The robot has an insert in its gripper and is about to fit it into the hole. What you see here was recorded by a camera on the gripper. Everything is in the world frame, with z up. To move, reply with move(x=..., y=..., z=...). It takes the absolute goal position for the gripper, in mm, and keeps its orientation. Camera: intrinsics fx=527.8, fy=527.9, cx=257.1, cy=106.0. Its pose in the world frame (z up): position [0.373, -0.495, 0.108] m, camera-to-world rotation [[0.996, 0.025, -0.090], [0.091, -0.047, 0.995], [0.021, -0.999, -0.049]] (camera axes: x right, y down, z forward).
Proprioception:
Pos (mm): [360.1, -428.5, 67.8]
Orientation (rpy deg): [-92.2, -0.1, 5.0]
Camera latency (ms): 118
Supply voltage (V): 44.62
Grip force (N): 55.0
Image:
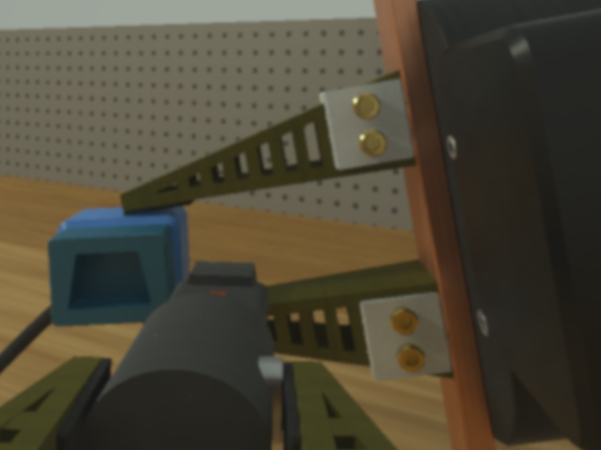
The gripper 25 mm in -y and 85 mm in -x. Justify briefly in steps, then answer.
Now at [360.1, -428.5, 67.8]
Move by [-85.0, -25.0, 0.0]
x: 360.1 - 85.0 = 275.1
y: -428.5 - 25.0 = -453.5
z: 67.8 + 0.0 = 67.8
=> move(x=275.1, y=-453.5, z=67.8)
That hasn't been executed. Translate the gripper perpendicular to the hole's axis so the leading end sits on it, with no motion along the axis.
move(x=335.4, y=-430.7, z=67.0)
